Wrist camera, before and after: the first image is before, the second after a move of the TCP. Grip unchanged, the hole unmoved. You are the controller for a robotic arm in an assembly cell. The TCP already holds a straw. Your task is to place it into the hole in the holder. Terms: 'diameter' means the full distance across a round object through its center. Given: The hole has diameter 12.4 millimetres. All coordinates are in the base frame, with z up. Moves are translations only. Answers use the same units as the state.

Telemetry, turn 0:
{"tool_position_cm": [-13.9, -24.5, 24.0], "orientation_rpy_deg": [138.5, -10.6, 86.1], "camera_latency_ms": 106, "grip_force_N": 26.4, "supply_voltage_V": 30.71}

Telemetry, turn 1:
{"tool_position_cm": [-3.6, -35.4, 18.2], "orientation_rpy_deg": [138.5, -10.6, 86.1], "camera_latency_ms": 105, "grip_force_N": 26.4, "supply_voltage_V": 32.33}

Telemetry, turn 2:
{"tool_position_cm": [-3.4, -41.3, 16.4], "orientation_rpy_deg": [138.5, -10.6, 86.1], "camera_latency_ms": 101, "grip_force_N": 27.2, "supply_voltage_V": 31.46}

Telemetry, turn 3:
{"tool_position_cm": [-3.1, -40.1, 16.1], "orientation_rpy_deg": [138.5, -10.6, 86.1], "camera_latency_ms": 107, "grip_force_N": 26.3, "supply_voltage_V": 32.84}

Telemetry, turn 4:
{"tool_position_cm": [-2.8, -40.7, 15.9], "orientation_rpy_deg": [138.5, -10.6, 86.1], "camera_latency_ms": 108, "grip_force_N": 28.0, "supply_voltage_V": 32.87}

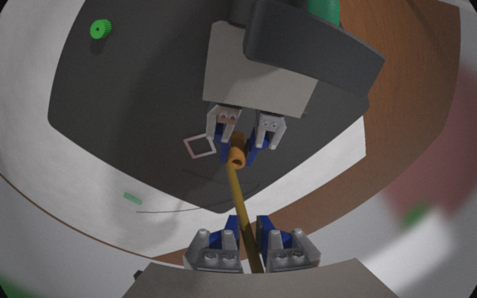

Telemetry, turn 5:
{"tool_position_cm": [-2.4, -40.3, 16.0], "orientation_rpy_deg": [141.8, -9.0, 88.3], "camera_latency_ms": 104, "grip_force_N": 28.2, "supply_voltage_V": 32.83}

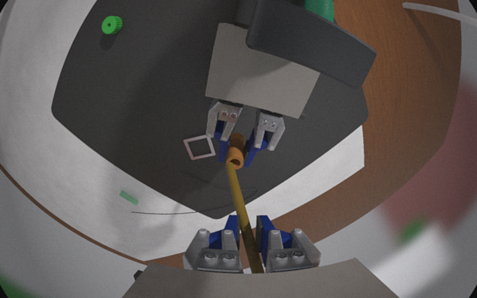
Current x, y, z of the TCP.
[-2.4, -40.3, 16.0]

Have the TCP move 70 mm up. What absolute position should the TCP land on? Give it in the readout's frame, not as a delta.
[-2.4, -40.3, 23.0]

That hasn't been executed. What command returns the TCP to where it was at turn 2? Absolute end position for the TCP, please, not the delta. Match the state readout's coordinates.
[-3.4, -41.3, 16.4]
